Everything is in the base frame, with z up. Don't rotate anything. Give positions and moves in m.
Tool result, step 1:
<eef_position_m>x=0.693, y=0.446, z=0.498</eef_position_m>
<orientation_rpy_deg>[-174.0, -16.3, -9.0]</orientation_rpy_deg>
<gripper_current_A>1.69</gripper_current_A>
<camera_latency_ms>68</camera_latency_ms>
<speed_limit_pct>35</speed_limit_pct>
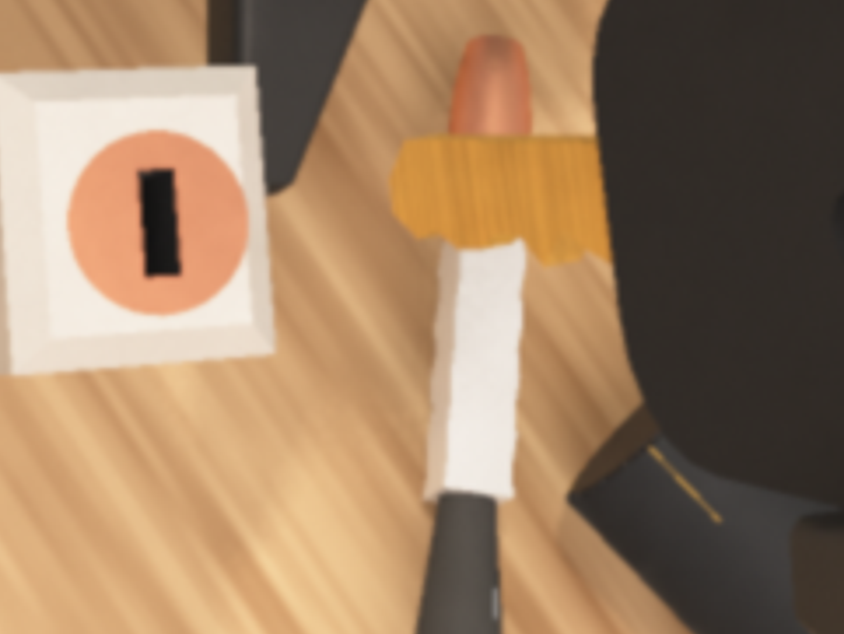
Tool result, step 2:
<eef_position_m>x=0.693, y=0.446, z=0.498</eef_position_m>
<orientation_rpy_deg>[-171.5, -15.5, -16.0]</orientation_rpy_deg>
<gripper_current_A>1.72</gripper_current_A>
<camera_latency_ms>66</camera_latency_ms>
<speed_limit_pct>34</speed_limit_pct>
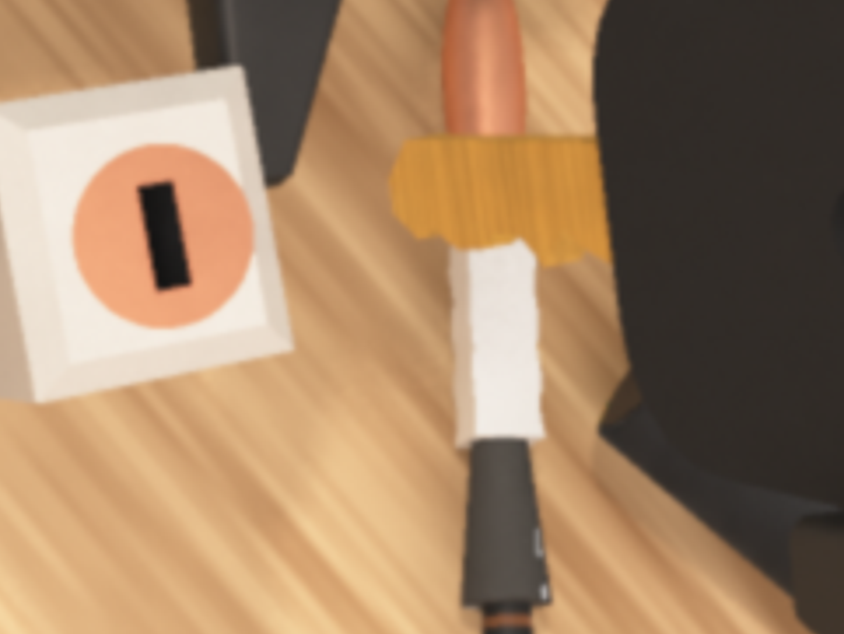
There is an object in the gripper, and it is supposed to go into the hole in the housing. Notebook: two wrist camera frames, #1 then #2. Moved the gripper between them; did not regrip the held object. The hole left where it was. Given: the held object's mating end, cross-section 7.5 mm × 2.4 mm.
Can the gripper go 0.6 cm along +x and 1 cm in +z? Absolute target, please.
x=0.699, y=0.446, z=0.508
